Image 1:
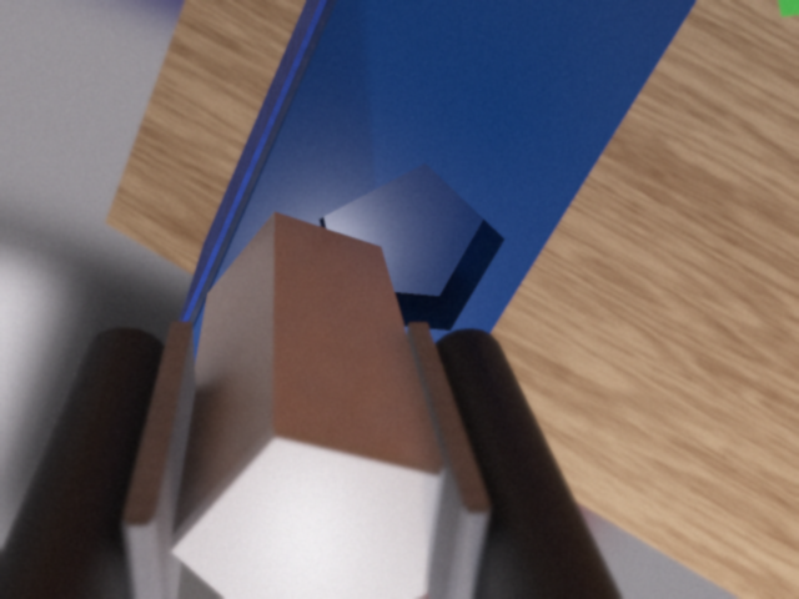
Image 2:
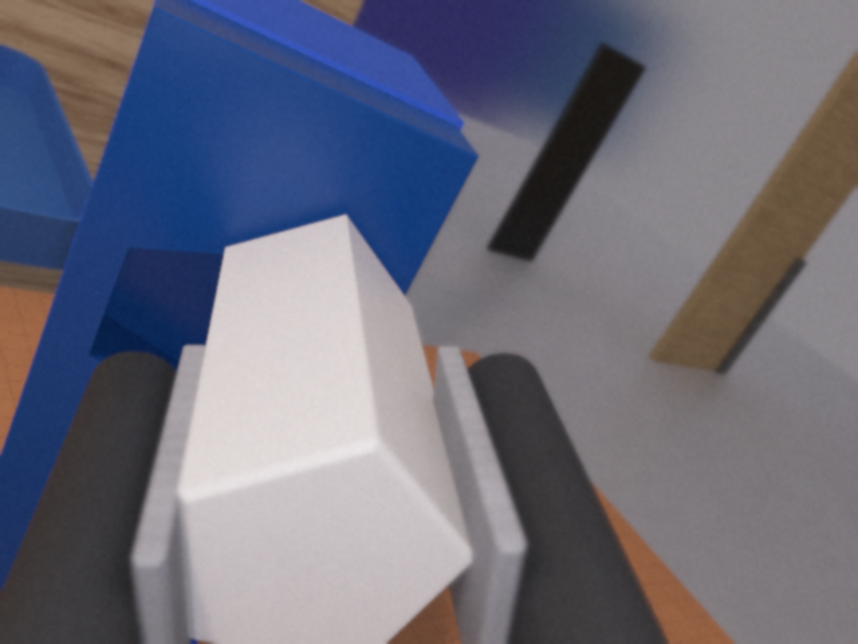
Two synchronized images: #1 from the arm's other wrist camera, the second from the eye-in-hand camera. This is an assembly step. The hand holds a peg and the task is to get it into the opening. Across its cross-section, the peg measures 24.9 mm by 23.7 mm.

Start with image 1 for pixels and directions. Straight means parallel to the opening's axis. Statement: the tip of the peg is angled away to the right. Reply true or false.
false

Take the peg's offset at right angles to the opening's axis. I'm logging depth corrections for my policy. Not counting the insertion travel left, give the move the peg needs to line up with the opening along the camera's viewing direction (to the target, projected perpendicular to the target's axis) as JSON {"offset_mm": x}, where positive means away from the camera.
{"offset_mm": -2.7}

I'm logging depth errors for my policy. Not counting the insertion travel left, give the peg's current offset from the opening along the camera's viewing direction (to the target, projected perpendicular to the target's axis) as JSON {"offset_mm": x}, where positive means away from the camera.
{"offset_mm": 2.7}

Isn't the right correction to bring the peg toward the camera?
Yes

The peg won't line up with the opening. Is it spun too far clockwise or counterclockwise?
It's spun 22.1° too far counterclockwise.

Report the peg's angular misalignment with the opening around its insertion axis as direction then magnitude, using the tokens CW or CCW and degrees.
CCW 22.1

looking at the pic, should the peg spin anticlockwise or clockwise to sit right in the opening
clockwise

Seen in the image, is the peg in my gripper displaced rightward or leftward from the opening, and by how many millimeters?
Leftward, 15.6 mm

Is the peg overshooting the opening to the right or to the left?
left

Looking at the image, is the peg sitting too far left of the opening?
Yes
